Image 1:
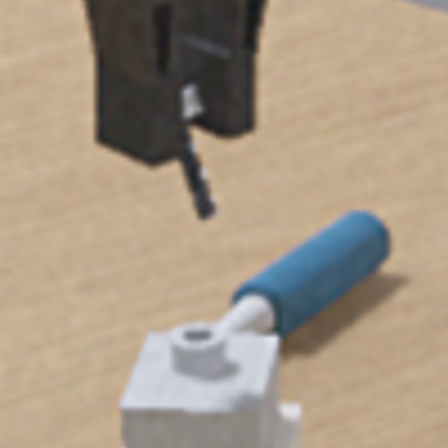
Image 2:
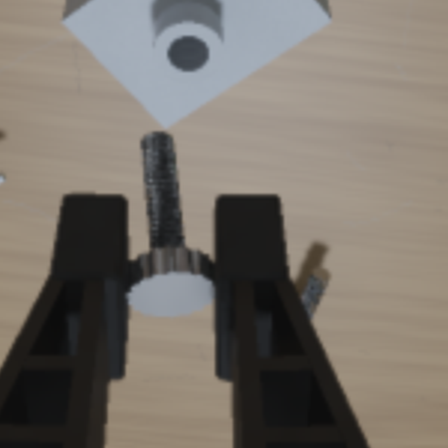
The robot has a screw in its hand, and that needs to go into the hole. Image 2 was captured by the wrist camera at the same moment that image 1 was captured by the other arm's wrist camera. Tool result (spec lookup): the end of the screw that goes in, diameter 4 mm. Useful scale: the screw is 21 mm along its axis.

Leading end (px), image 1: (208, 217)
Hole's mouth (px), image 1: (197, 335)
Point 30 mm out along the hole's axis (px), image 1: (187, 162)
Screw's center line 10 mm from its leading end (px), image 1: (189, 159)
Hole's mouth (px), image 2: (188, 53)
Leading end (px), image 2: (157, 140)
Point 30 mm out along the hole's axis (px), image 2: (188, 199)
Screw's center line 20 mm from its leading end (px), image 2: (171, 291)
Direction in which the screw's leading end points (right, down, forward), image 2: [-0.09, -0.76, 0.65]
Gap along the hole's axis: 20 mm
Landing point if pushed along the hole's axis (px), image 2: (160, 51)
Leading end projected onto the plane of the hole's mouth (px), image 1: (214, 328)
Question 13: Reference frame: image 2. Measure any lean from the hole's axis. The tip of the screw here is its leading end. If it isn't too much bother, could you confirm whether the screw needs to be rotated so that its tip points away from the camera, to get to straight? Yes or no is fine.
Yes
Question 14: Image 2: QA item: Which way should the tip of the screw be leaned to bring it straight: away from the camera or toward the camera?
The tip should be leaned 17° away from the camera.
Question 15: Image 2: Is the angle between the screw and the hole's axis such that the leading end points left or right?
Left
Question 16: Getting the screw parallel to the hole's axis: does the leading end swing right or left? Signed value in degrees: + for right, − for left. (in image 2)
6
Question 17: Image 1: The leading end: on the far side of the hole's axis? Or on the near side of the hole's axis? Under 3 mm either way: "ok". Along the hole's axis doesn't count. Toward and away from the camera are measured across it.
ok
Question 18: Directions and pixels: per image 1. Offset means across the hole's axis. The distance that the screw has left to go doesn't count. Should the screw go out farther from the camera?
No
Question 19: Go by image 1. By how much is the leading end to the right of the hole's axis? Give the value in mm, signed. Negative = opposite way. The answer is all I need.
3
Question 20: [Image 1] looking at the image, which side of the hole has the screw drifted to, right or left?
right
